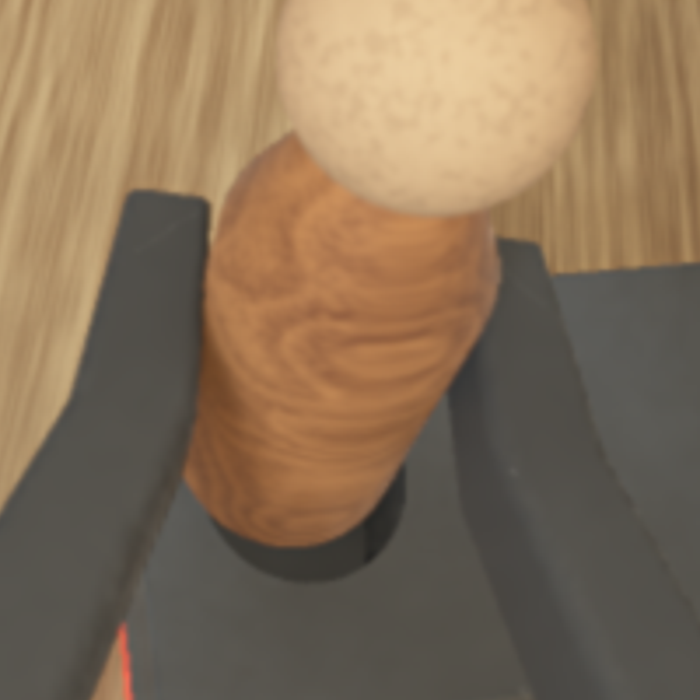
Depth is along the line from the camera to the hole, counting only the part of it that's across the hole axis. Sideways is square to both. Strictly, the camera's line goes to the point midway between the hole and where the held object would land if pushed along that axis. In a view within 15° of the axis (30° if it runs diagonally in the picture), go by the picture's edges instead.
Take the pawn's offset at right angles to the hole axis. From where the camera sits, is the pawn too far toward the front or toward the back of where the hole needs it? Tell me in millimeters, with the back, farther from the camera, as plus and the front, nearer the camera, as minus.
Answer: -4.5 mm

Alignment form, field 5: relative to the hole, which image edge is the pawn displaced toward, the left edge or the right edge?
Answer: Left edge

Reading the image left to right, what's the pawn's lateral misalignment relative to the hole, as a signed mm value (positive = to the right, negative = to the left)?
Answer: -3.6 mm
